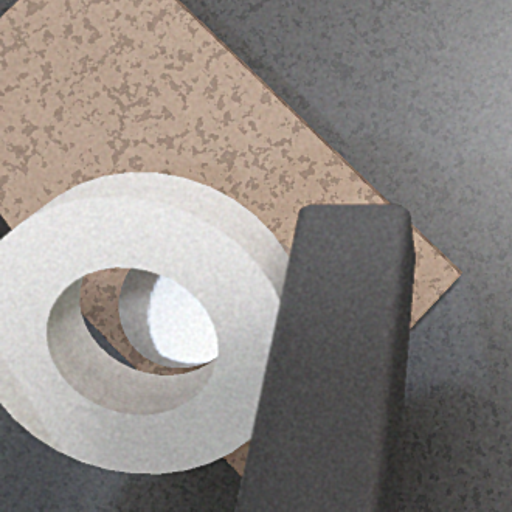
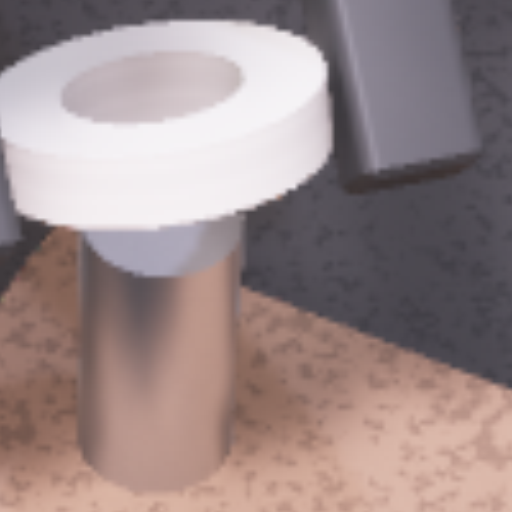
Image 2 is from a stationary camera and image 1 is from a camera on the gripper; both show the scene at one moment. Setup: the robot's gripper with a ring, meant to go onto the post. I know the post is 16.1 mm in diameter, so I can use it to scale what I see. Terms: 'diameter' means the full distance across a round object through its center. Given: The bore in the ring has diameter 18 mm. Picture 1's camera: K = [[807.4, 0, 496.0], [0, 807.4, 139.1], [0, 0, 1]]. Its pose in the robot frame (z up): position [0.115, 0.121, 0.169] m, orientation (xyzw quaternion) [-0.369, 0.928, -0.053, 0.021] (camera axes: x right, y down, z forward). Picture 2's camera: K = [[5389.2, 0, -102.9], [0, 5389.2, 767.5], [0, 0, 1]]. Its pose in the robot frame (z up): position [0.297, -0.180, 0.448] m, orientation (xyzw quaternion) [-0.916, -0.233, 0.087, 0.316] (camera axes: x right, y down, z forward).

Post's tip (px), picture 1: (182, 302)
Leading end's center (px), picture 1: (158, 308)
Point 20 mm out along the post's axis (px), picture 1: (106, 319)
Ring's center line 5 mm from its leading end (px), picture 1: (141, 330)
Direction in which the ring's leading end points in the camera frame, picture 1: [-0.03, -0.30, 0.95]
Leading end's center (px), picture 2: (161, 159)
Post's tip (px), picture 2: (162, 217)
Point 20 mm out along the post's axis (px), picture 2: (168, 71)
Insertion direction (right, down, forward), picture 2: [0.01, 0.62, 0.79]
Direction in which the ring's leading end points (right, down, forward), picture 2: [0.14, 0.87, 0.48]
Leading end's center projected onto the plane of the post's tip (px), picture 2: (158, 219)
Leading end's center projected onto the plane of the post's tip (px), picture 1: (185, 301)
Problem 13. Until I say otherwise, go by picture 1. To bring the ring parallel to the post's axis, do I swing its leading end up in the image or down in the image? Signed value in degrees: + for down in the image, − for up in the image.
23
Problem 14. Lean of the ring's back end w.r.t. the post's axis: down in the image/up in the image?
Down
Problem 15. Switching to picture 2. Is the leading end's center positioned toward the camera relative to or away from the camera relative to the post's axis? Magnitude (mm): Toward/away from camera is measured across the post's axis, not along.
0.2 mm toward
